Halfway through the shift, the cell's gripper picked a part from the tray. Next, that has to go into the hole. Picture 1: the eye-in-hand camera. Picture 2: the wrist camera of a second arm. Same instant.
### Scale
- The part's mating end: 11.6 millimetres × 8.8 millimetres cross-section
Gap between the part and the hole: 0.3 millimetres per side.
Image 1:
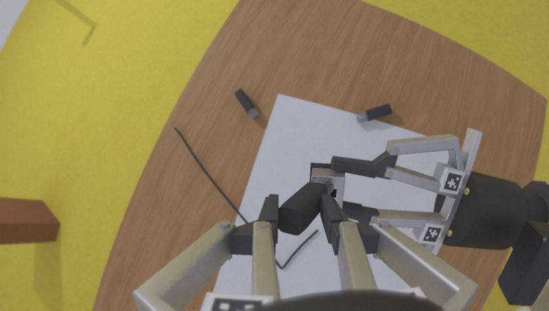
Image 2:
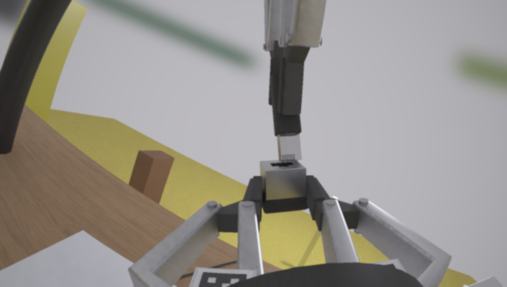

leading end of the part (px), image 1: [324, 185]
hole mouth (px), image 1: [327, 192]
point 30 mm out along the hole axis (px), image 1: [327, 215]
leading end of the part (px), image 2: [290, 160]
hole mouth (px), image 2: [281, 164]
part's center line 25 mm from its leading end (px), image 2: [286, 117]
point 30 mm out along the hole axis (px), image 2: [281, 109]
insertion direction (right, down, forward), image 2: [0.03, 0.98, 0.18]
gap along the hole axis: 1.1 mm
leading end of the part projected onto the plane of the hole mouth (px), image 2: [290, 162]
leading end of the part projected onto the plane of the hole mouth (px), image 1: [324, 184]
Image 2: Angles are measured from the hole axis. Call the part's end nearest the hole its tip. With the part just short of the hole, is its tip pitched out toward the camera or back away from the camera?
Out toward the camera
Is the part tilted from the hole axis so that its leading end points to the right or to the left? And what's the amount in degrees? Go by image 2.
right, 5°
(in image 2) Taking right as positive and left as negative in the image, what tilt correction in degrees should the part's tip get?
-5°
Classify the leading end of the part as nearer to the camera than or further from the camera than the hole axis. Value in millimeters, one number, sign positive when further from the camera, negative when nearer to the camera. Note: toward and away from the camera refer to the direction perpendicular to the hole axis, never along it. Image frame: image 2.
3.2
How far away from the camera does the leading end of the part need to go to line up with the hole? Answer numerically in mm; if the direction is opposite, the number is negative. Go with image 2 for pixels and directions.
-3.2
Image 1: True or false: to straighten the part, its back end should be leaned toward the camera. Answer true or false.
false
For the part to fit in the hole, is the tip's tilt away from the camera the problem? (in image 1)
Yes
